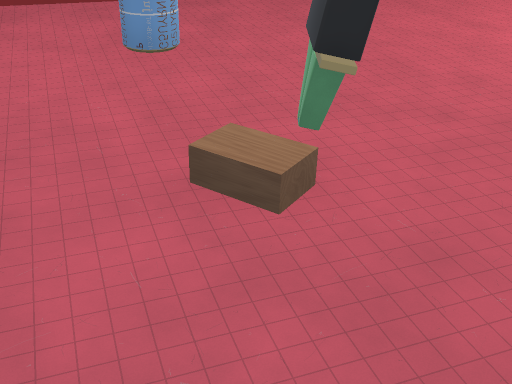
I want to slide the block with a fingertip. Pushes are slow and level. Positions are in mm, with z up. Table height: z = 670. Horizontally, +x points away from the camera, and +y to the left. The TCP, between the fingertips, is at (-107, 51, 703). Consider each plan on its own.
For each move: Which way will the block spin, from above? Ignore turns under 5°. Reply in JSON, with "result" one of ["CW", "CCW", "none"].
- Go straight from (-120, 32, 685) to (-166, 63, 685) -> {"result": "CW"}
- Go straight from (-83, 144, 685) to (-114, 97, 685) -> {"result": "CW"}
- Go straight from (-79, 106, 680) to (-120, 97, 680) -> {"result": "CCW"}
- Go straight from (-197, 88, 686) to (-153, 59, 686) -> {"result": "CCW"}
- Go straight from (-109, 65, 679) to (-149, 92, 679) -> {"result": "CW"}
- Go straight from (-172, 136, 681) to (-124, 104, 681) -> {"result": "CW"}
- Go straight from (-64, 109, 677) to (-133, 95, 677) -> {"result": "CCW"}
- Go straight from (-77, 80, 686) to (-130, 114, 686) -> {"result": "CCW"}
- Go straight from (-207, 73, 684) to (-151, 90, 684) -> {"result": "CCW"}
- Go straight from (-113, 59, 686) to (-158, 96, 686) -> {"result": "CW"}
